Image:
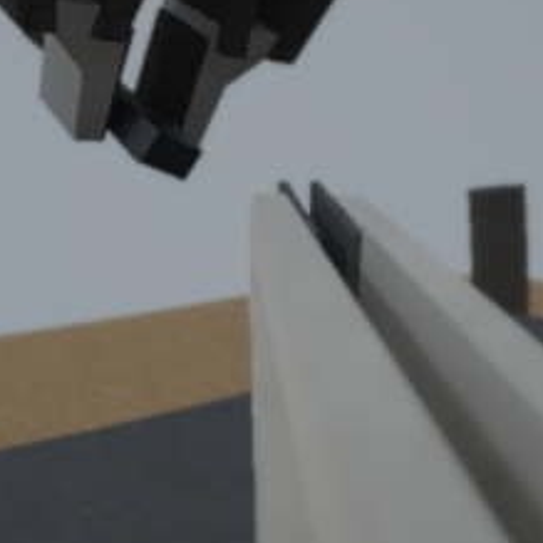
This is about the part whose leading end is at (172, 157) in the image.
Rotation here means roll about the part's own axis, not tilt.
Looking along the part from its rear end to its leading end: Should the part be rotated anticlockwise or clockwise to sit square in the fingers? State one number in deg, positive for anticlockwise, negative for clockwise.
-18.4

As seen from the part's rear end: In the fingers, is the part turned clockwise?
No

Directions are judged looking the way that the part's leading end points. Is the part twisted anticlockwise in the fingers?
Yes

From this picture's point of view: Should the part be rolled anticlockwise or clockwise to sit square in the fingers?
Anticlockwise
